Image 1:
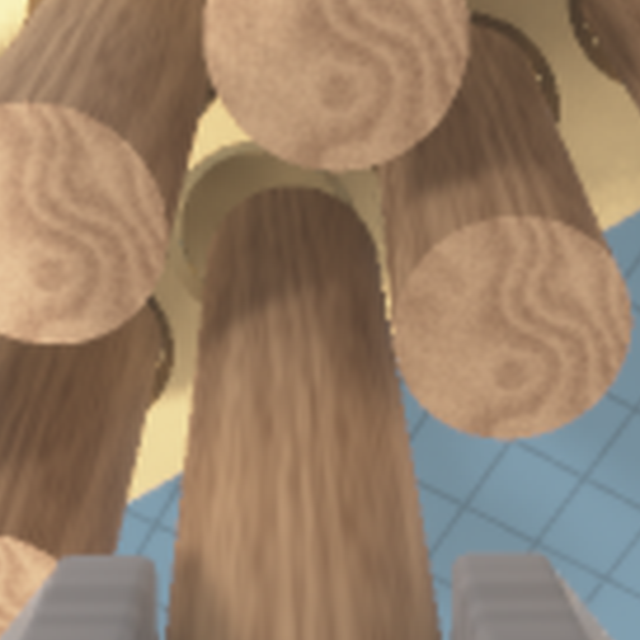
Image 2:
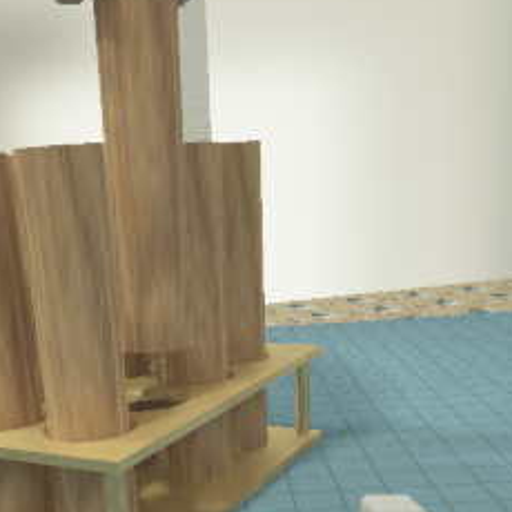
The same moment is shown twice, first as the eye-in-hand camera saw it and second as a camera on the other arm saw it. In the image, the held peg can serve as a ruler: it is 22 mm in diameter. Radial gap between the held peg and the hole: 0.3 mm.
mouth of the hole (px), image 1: x=262, y=236
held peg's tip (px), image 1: x=293, y=271
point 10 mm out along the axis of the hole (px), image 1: x=259, y=263
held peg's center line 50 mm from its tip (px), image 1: x=298, y=444
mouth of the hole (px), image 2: x=147, y=399
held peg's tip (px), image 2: x=155, y=346
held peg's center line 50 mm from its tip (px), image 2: x=144, y=165
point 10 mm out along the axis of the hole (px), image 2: x=145, y=367
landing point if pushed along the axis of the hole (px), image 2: x=159, y=396
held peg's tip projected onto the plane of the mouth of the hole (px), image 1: x=295, y=230
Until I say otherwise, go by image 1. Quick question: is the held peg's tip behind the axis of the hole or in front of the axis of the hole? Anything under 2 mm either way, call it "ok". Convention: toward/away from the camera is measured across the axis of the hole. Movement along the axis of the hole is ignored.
ok
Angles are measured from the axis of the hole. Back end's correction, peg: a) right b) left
b
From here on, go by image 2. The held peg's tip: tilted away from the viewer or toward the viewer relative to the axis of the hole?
toward
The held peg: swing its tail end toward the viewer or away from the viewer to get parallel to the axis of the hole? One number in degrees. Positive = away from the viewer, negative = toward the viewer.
-2
